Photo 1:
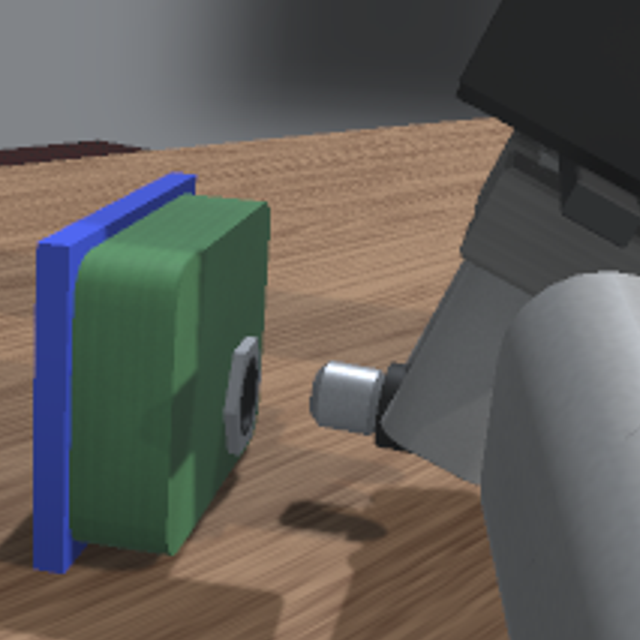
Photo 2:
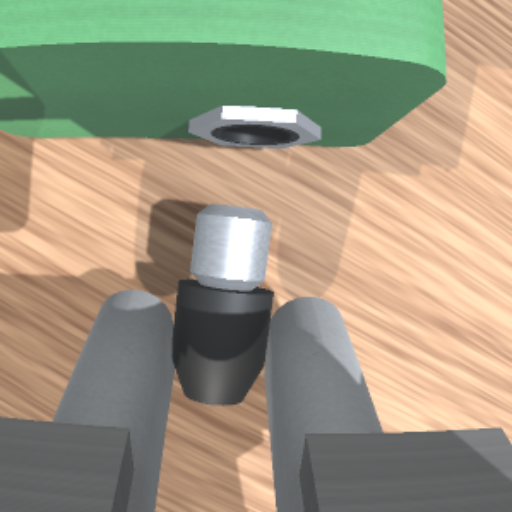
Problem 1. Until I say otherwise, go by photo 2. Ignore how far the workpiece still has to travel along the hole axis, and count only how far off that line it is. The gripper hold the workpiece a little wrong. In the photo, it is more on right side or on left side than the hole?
Left side
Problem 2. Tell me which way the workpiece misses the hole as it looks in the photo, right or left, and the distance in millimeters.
Left, 2.8 millimeters
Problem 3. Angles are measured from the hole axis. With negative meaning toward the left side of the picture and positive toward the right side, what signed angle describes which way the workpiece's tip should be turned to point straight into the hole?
-5°
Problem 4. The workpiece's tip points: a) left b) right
b
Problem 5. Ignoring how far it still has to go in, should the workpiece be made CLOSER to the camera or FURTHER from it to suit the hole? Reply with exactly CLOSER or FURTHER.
FURTHER
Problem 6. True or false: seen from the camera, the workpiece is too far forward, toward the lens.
True
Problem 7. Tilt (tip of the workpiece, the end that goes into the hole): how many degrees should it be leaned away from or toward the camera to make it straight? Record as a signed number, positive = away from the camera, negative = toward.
3°
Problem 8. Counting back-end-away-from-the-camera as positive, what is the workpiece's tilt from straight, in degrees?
3 degrees
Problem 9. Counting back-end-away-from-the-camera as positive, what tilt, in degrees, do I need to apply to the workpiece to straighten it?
-3 degrees
